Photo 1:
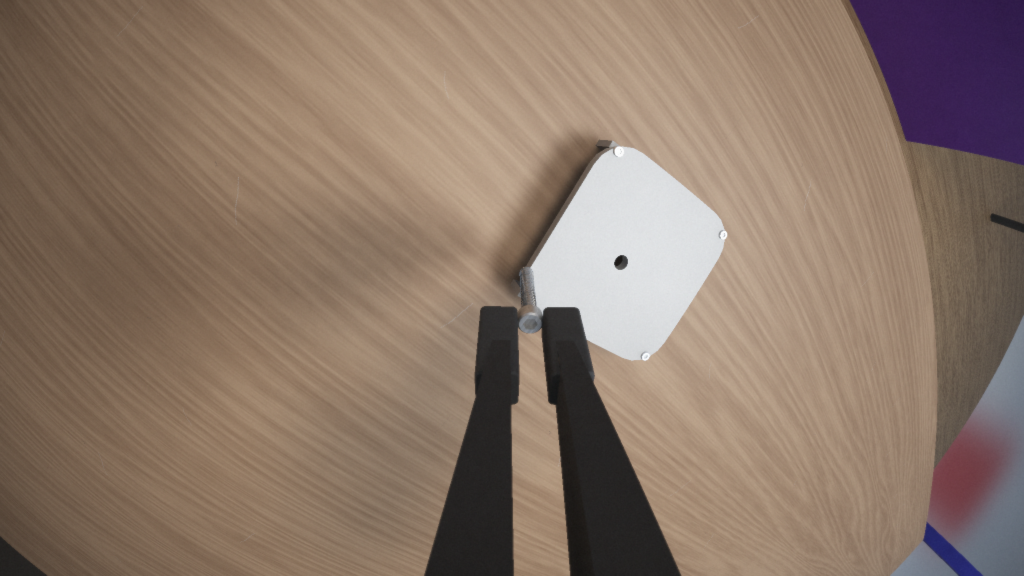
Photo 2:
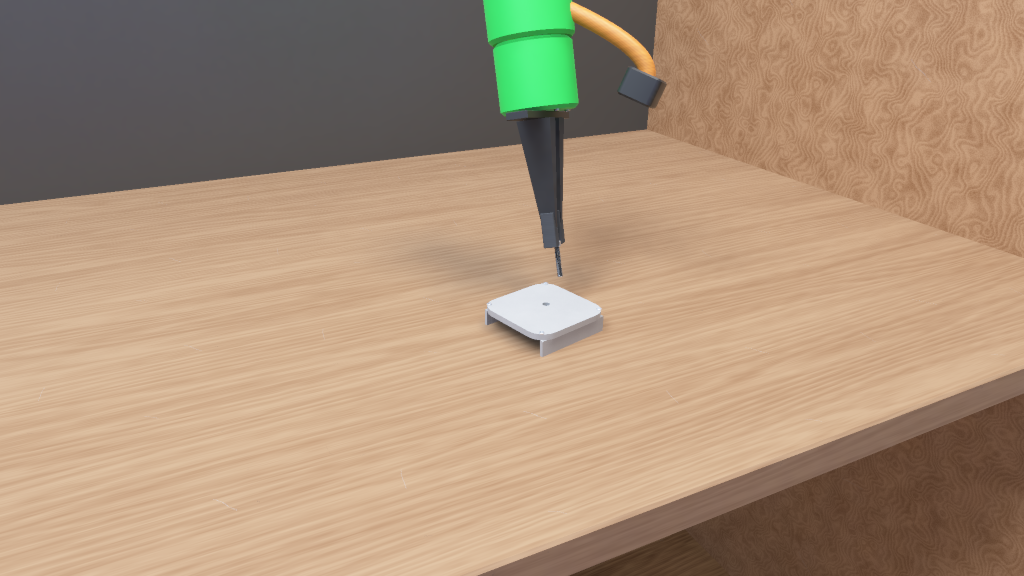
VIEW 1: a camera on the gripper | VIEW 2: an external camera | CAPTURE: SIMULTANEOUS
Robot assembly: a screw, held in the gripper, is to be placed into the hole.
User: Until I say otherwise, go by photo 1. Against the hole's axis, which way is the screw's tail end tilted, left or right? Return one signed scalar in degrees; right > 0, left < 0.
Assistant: -11
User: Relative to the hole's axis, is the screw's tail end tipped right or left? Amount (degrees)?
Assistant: 11° left
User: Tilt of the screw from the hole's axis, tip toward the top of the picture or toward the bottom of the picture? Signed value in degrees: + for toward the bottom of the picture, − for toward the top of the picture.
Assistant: -11
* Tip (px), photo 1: [526, 272]
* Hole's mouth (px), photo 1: [621, 262]
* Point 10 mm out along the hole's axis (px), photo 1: [632, 270]
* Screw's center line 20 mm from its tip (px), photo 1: [528, 302]
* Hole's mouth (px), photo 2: [546, 304]
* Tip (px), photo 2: [560, 276]
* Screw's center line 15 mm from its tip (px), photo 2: [558, 259]
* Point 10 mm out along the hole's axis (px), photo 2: [546, 293]
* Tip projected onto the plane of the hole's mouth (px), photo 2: [559, 284]
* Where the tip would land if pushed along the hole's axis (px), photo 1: [521, 265]
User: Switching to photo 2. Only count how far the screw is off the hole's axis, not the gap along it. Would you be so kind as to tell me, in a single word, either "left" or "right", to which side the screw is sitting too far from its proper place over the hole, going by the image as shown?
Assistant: right
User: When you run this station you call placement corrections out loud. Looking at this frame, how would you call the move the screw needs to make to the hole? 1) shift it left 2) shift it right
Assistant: 1
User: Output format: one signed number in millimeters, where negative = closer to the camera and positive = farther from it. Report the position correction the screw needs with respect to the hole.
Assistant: -39.7
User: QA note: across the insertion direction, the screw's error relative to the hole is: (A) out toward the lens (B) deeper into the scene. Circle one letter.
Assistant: B
